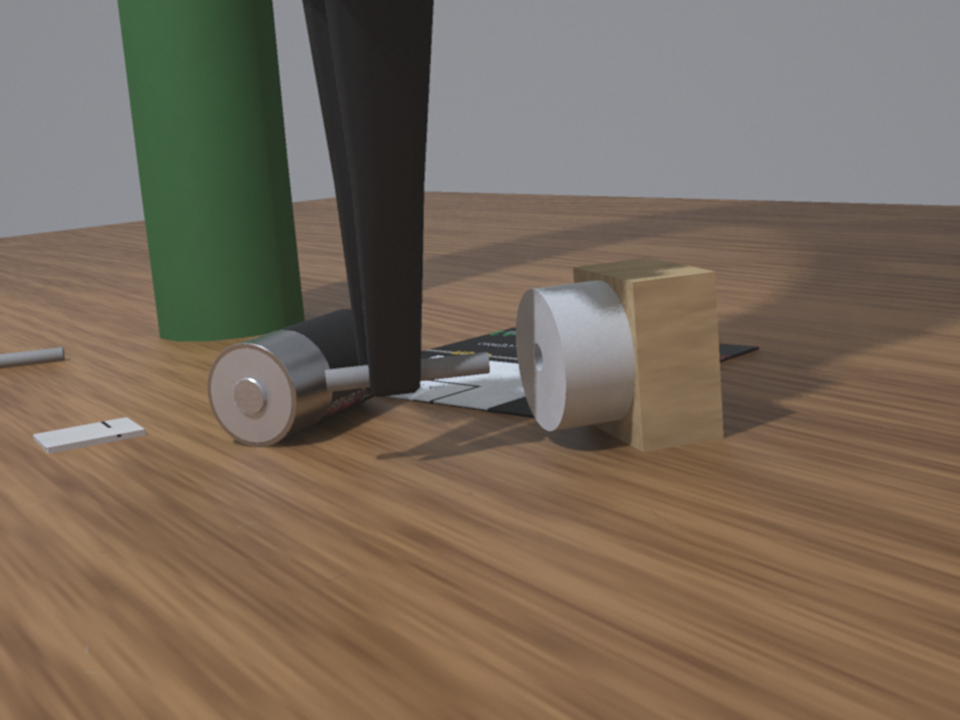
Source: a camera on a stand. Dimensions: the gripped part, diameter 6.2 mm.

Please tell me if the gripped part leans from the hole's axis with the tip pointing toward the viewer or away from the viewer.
Toward
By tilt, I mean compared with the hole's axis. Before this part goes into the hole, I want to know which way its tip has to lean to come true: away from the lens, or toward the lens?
Away from the lens
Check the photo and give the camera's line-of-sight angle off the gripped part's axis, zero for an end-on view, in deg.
84°
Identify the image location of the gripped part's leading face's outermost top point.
(486,351)
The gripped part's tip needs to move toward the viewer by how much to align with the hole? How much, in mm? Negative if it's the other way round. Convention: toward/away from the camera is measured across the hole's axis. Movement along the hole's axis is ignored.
-0.6
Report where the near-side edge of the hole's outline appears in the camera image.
(541,356)
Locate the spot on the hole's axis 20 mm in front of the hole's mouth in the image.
(471,366)
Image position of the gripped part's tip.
(488,362)
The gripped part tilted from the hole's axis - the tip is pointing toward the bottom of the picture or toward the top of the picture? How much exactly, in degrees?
Down, 2°
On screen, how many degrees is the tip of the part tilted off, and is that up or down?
2°, down
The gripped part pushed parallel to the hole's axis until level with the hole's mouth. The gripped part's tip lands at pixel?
(538,355)
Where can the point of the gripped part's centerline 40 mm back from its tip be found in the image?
(347,378)
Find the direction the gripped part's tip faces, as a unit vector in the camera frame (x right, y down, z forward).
[0.99, -0.11, 0.11]
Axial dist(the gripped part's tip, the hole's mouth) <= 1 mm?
No
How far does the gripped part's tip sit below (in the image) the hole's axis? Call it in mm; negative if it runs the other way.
-0.5
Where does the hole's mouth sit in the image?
(537,357)
